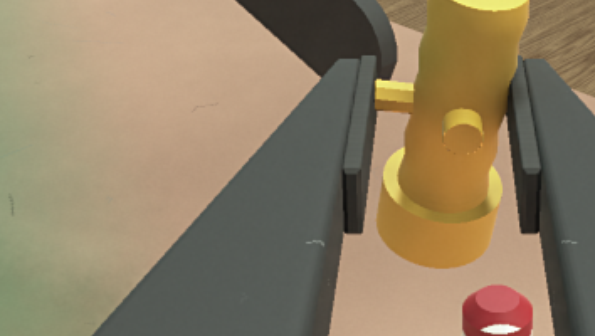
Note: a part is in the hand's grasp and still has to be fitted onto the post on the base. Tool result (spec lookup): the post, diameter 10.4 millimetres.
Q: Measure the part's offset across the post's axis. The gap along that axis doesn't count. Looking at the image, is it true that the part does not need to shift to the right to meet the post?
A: No
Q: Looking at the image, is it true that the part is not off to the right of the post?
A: Yes
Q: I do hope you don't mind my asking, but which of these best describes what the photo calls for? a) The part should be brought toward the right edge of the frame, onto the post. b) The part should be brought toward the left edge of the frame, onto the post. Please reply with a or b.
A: a
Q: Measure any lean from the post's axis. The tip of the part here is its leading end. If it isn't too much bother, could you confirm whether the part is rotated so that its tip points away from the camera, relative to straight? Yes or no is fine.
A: Yes
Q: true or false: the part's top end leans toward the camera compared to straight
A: true
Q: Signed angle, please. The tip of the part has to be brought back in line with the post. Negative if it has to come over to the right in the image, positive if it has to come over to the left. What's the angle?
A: -9°
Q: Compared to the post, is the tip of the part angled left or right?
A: Left.
